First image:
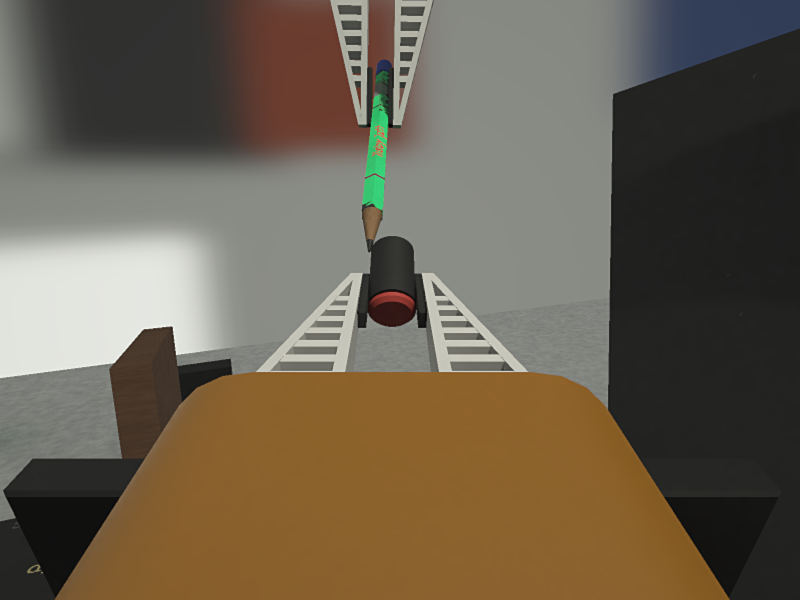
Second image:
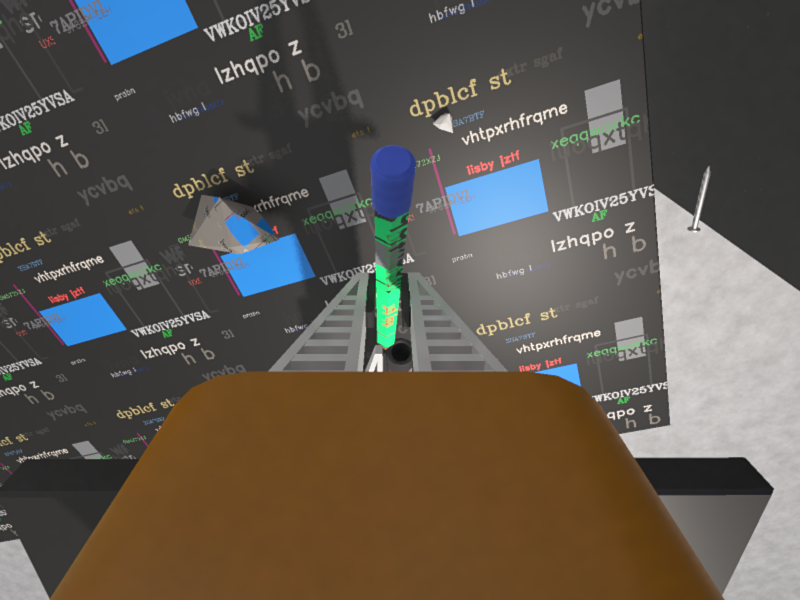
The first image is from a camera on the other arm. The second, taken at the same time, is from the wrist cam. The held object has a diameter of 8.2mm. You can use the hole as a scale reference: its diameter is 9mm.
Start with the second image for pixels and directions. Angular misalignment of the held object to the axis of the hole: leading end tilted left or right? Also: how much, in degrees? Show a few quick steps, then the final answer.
Leading end at (385, 349)
50 mm back along its center line: (386, 316)
If it were straight, that would be at (384, 316)
The difference has a component of 2.1 px right
At about 2.74 px/mm, that's 2.1 / 2.74 = 0.8 mm
Its back end leans asin(0.8 / 50) = 1° that way, so its leading end points left
Answer: left, 1 deg

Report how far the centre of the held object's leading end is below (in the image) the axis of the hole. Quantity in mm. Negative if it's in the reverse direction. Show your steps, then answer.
Leading end at (385, 349), hole at (400, 351)
Gap along the axis ≈ 0.9 mm
Pushed straight in, it lands at (385, 349)
Its miss has a component of 2.2 px toward the top of the picture
Scale that way ≈ 2.1 px/mm
Offset = 2.2 / 2.1 = 1.0 mm
Answer: -1.0
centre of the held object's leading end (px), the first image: (369, 251)
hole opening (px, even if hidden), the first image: (392, 251)
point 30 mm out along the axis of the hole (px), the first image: (392, 193)
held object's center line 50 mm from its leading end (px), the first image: (376, 163)
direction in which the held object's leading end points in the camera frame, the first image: [-0.02, 0.73, -0.68]
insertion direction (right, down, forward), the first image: [-0.01, 0.73, -0.68]
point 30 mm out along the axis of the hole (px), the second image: (402, 334)
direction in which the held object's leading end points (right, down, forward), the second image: [-0.02, 0.36, 0.93]
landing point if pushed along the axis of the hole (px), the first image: (369, 253)

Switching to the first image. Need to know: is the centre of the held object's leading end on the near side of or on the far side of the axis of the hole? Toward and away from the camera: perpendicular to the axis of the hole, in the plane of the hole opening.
far side
